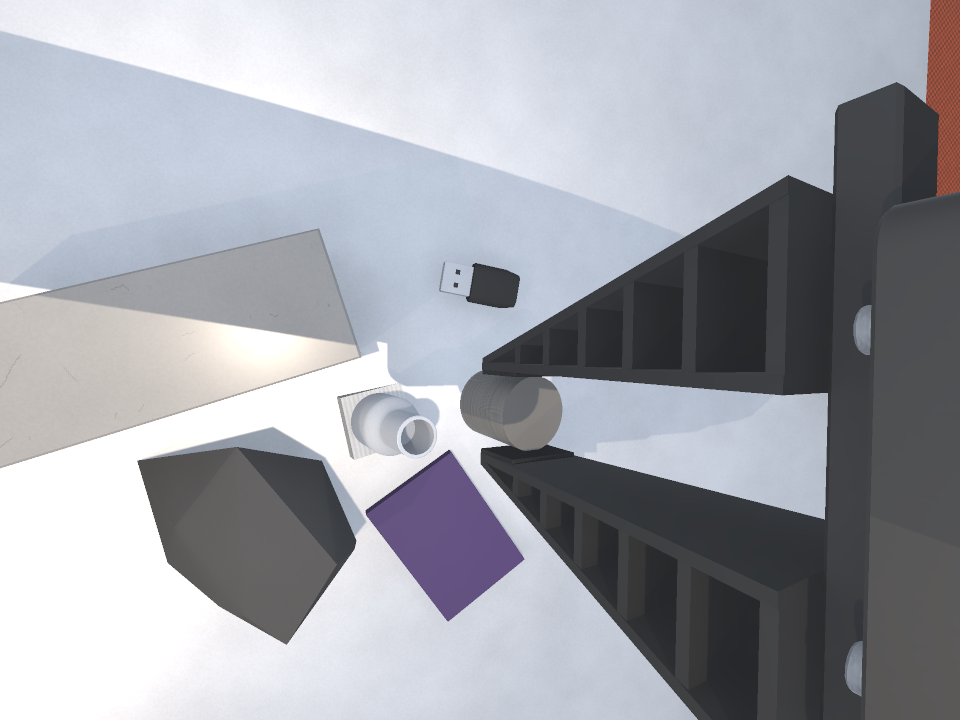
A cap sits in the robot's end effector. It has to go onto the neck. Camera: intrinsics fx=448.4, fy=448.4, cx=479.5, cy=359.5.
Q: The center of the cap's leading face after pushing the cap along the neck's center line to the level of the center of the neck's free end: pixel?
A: x=448, y=393
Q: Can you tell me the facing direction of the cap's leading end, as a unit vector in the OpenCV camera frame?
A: [-0.52, -0.07, 0.85]
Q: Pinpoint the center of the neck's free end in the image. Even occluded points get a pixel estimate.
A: x=417, y=437
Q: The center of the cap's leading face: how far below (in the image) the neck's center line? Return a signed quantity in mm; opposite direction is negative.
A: -16.1
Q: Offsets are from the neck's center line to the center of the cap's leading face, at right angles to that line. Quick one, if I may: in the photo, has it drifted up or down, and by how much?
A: Up, 16.1 mm
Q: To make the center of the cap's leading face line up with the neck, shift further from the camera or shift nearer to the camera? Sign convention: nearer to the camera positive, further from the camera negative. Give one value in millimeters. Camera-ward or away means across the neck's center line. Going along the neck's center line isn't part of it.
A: 5.9
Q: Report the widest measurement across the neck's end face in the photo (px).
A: 44
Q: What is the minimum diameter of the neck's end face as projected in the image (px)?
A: 39
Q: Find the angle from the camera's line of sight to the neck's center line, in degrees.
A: 25
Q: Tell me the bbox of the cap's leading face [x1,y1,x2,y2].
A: [459, 369, 514, 433]
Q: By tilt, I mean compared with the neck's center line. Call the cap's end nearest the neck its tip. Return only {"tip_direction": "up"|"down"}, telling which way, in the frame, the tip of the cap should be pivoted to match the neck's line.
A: {"tip_direction": "down"}
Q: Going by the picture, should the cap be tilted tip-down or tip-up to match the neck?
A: tip-down
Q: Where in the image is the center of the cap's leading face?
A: x=487, y=401
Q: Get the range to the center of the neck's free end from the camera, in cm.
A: 14.7 cm
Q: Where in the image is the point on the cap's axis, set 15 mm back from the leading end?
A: x=519, y=409
